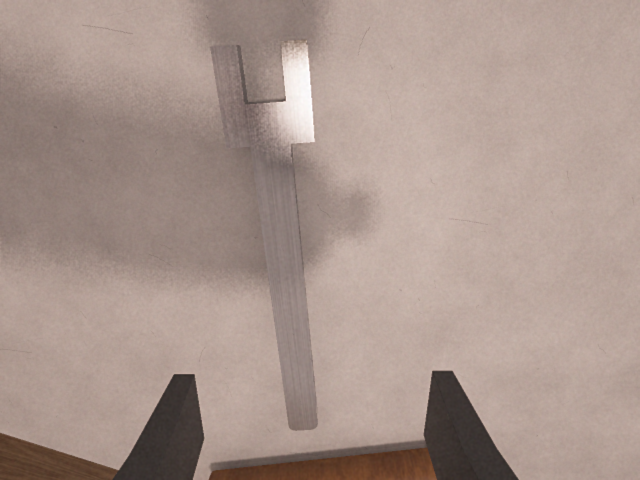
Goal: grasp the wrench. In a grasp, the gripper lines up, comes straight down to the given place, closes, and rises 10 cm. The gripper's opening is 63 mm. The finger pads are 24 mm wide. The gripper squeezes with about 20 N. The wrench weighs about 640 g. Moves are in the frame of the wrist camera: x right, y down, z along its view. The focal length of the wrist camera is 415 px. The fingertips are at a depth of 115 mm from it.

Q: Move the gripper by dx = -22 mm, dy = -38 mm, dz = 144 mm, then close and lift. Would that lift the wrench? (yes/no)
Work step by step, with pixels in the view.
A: Open fingertips: (230, 252) and (332, 251)
Their height above the table: 4 mm
Way in: clear.
The fingers overlap it by 9 mm from their tips.
Width at the pads: 23 mm
Once gripped, the pads press on it head-on.
Weight: about 640 g
Center of mass: (284, 253), 1 mm horizontally from the middle of where it's gripped
The pads can hold that.
Answer: yes
